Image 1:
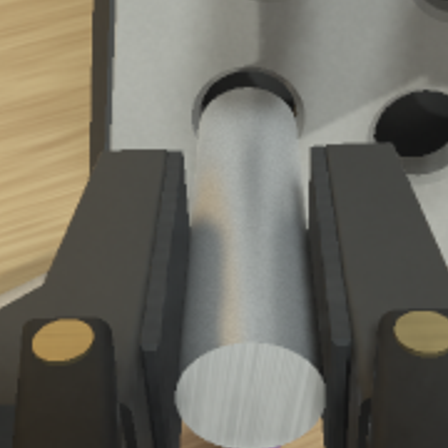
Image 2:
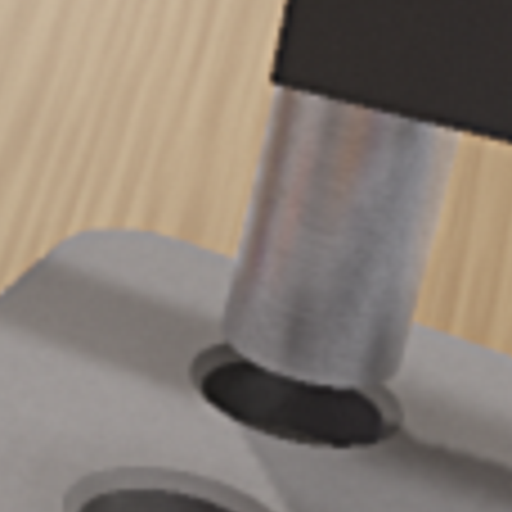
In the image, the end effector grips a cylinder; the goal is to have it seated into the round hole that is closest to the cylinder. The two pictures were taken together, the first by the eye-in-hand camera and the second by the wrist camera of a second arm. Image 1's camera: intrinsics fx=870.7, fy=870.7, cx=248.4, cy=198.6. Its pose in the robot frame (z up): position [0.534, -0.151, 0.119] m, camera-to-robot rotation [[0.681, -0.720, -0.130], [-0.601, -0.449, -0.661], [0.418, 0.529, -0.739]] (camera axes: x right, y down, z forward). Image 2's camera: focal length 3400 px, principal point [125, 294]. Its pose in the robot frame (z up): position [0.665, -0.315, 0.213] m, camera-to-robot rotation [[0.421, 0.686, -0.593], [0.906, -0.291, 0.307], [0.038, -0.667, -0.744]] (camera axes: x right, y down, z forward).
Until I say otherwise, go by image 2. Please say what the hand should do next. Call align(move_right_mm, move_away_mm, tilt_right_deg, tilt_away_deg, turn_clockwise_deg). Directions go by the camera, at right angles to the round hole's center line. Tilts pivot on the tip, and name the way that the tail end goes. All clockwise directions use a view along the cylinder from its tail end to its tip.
align(-0.1, -0.1, 1, 0, 0)
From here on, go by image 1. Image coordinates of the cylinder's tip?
[247, 132]
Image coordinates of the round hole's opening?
[248, 118]
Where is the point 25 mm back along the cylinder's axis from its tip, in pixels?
[249, 236]
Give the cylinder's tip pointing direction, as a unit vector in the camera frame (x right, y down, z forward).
[-0.01, -0.55, 0.84]
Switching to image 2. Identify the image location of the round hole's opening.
[296, 392]
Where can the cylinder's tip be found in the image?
[311, 341]
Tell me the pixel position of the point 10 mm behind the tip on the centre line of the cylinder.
[341, 219]
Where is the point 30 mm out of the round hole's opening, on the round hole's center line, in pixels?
[392, 17]
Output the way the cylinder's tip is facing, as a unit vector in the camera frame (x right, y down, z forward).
[-0.19, 0.89, 0.42]
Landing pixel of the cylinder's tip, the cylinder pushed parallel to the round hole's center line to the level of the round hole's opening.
[298, 392]
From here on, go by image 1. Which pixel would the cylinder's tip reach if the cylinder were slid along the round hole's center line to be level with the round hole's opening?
[247, 118]
